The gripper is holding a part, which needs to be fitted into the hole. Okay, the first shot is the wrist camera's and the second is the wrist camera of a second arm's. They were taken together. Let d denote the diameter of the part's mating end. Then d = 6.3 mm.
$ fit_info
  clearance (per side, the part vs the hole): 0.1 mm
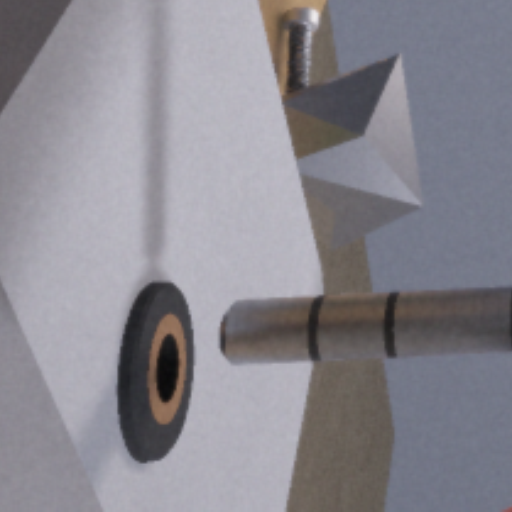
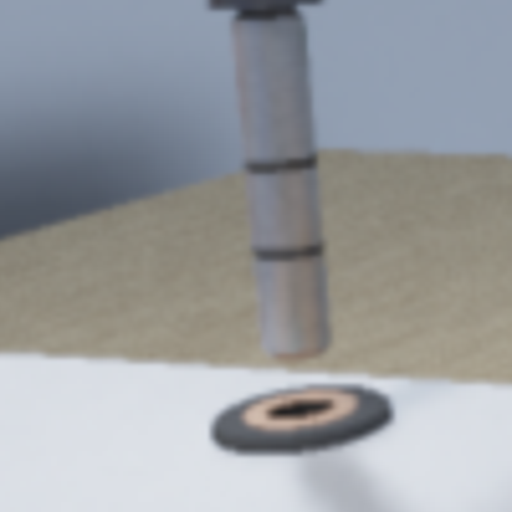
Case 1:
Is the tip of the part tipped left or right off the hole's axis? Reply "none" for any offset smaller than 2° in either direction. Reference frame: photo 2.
left
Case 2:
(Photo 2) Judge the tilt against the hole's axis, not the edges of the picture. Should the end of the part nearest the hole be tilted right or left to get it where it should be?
right
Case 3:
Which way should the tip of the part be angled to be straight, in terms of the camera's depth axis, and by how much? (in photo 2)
Away from the camera, 3°
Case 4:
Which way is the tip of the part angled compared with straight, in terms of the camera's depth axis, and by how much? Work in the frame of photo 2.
Toward the camera, 3°
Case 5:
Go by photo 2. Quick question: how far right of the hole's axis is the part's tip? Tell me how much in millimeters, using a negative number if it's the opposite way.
+0.5
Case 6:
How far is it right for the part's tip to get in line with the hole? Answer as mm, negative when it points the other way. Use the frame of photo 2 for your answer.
-0.5
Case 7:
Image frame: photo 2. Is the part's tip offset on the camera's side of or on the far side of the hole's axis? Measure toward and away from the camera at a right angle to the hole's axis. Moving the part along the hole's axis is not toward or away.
camera's side
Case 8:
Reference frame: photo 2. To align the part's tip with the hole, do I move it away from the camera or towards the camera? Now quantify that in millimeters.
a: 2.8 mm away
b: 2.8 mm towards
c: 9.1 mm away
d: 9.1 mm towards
a
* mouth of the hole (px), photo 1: [167, 368]
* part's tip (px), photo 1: [227, 332]
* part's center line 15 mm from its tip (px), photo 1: [375, 325]
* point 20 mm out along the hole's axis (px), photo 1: [370, 347]
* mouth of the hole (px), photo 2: [300, 409]
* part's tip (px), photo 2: [298, 355]
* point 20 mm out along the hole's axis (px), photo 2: [269, 192]
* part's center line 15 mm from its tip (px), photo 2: [282, 185]
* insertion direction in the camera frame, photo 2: [0.11, 0.93, 0.36]
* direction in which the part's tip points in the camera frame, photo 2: [0.06, 0.95, 0.31]
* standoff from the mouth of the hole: 5.8 mm
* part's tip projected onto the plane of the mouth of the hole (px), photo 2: [307, 417]
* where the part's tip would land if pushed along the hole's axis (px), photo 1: [167, 338]
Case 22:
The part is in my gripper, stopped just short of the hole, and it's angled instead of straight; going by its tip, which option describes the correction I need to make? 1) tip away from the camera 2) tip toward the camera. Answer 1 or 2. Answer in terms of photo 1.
2
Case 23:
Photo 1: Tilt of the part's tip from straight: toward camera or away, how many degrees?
Away, 3°
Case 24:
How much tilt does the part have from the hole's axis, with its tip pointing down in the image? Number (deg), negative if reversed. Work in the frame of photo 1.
-3
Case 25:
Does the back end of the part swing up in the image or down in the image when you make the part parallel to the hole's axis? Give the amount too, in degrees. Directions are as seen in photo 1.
3° up
